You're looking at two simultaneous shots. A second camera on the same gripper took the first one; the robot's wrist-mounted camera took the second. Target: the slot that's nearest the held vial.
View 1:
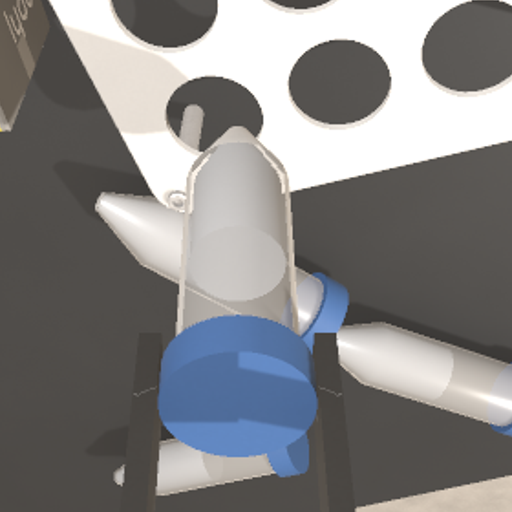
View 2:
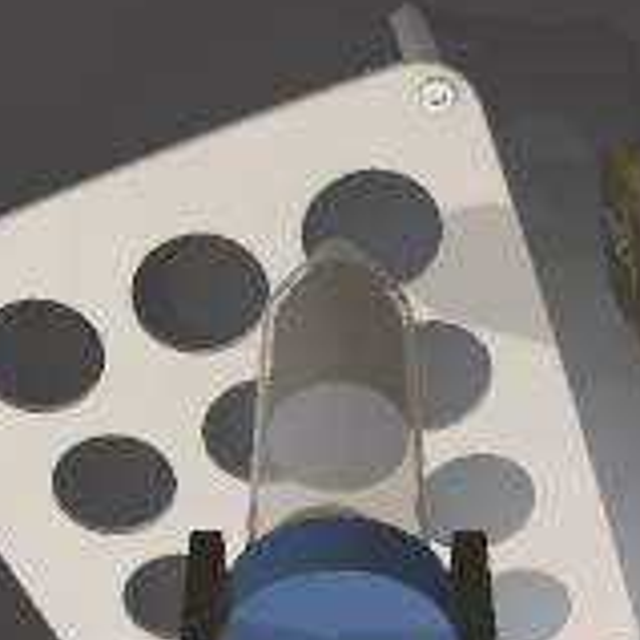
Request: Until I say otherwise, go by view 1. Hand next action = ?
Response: Swing the held vial's back end 3.6° left and 5.0° away from the camera, pivoting on its tip. Shift the held vial 5 mm left and 1 mm away from the camera. Then slide it straight in.
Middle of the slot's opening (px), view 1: (214, 119)
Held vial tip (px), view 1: (237, 136)
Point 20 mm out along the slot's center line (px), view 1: (205, 180)
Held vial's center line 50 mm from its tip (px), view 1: (237, 297)
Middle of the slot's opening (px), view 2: (371, 233)
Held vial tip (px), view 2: (338, 252)
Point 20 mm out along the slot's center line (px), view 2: (386, 301)
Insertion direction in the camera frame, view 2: [-0.07, -0.68, 0.73]
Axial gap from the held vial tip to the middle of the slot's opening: 5 mm
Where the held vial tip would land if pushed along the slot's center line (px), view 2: (335, 234)
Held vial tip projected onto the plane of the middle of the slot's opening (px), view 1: (239, 120)
